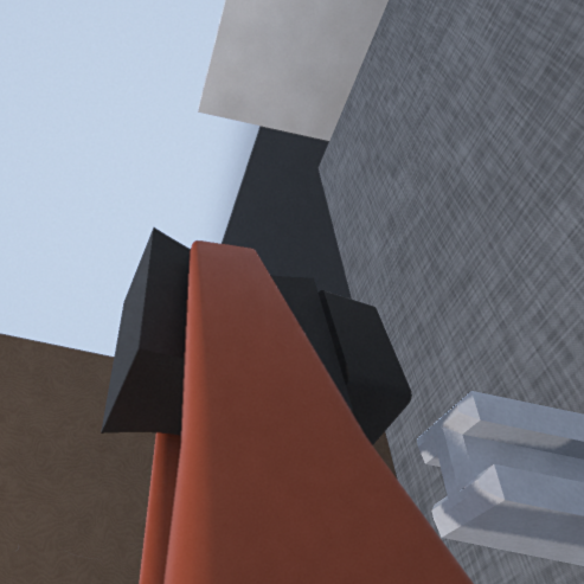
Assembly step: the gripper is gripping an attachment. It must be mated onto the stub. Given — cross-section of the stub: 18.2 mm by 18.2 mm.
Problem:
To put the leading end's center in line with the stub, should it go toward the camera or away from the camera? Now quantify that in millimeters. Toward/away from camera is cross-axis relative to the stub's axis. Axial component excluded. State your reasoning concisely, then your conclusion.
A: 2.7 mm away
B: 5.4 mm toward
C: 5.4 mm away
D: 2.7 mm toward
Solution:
Leading end at (359,388), stub at (445,461)
Gap along the axis ≈ 13.7 mm
Pushed straight on, it lands at (431,403)
Its miss has a component of 17.5 px away from the camera
Scale that way ≈ 3.22 px/mm
Offset = 17.5 / 3.22 = 5.4 mm
Answer: B
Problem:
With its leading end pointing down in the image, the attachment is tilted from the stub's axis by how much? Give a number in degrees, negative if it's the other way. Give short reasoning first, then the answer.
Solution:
Leading end at (359,388)
30 mm back along its center line: (208,343)
If it were straight, that would be at (201,356)
The difference has a component of 12.2 px up in the image
At about 5.63 px/mm, that's 12.2 / 5.63 = 2.2 mm
Its tail end leans asin(2.2 / 30) = 4° that way, so its leading end points down in the image
Answer: 4
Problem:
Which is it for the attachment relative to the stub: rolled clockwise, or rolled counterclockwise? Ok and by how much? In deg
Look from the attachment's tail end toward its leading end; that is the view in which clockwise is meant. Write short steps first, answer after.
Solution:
Across its leading end, its midline runs from (329,427) to (393,345)
Matched to the stub, that would run from (328,415) to (397,357)
So it's rolled about 13° counterclockwise
Answer: 13° counterclockwise
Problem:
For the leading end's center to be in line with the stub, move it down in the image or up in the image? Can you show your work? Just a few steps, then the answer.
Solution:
Leading end at (359,388), stub at (445,461)
Gap along the axis ≈ 13.7 mm
Pushed straight on, it lands at (431,403)
Its miss has a component of 54.4 px up in the image
Scale that way ≈ 5.83 px/mm
Offset = 54.4 / 5.83 = 9.3 mm
Answer: down
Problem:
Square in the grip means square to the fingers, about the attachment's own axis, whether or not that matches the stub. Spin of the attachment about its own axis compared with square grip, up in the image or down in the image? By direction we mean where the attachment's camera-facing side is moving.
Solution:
down
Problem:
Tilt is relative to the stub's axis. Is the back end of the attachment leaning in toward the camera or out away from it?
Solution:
toward
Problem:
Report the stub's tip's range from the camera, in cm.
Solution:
11.5 cm
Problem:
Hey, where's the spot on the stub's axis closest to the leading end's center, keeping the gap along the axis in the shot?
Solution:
(367,445)
